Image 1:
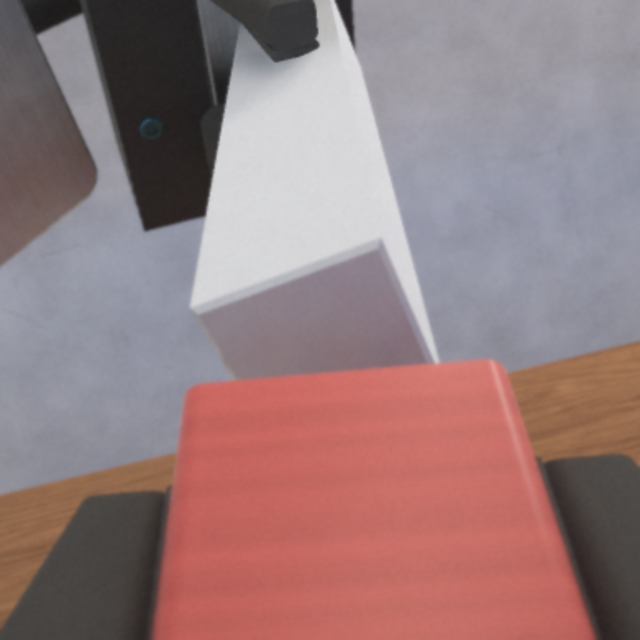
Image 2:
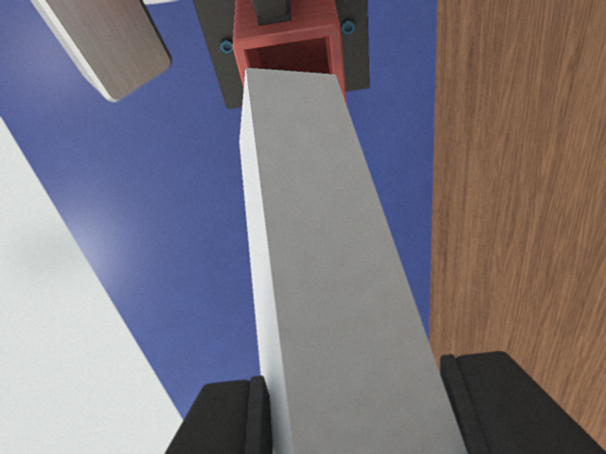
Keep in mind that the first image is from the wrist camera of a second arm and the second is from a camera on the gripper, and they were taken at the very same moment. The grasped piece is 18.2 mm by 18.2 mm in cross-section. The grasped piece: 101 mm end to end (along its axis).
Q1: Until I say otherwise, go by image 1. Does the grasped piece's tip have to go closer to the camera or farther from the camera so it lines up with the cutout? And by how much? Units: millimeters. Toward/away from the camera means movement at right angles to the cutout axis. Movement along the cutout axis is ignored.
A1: farther, 2.2 mm
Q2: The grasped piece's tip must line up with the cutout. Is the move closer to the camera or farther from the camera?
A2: farther
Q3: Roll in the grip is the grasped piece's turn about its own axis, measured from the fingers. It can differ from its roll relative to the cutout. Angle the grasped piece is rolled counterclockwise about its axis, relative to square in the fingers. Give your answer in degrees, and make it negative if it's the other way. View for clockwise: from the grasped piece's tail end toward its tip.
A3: -17
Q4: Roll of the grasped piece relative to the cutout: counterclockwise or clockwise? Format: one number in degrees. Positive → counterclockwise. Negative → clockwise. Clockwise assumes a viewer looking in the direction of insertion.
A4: -17
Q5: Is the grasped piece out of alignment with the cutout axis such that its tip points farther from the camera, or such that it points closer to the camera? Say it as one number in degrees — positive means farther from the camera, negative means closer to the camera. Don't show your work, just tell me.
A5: -5
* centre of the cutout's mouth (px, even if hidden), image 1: [351, 474]
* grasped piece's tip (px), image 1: [322, 353]
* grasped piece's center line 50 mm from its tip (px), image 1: [308, 142]
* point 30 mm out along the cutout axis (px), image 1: [331, 258]
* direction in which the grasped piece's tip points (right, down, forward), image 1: [0.01, 0.50, -0.86]
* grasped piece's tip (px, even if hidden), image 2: [285, 108]
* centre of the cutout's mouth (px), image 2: [293, 80]
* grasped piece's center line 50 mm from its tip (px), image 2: [326, 311]
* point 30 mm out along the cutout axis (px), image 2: [301, 170]
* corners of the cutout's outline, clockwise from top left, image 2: [245, 50], [329, 37], [335, 107], [262, 118]
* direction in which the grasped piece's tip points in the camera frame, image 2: [-0.15, -0.76, 0.64]
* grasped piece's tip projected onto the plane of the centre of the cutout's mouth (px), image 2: [283, 76]
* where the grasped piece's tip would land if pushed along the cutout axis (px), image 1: [329, 457]
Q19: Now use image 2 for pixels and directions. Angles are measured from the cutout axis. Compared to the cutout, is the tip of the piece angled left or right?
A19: Left.
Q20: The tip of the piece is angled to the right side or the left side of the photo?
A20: It is angled to the left side.
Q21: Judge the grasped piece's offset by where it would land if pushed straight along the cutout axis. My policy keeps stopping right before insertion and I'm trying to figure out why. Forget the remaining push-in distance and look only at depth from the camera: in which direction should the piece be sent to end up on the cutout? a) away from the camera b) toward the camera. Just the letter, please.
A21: a
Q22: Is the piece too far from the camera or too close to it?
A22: Too close to the camera, by 1.4 mm.
